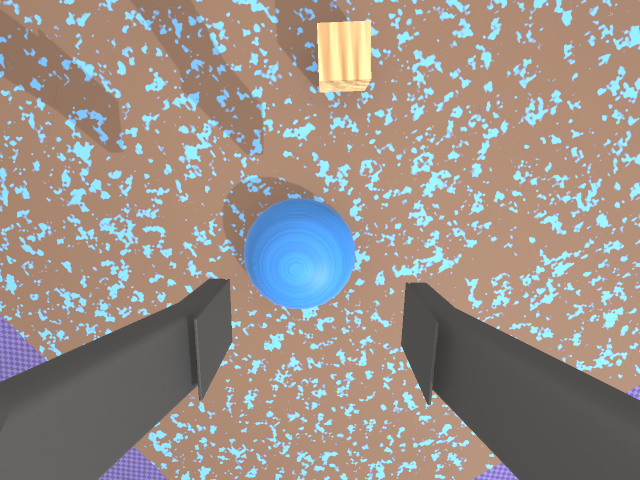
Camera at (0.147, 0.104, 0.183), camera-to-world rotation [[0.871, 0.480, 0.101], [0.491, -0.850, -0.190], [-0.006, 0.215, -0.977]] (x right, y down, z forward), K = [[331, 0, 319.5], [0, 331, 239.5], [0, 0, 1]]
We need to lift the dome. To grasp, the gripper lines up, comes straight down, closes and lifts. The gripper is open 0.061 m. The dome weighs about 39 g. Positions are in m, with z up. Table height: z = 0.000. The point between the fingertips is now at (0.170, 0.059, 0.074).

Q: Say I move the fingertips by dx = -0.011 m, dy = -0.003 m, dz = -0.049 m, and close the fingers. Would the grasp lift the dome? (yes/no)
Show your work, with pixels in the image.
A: Open fingertips: (234, 264) and (356, 266)
Their height above the table: 0.025 m
Way in: clear.
The fingers overlap it by 0.006 m from their tips.
They meet a corner or a slope.
That's too steep for friction to hold.
Answer: no

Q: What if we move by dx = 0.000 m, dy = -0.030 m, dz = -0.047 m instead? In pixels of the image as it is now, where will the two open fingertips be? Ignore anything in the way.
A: (230, 318) and (349, 321)

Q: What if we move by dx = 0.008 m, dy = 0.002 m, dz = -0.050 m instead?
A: (274, 273) and (395, 276)
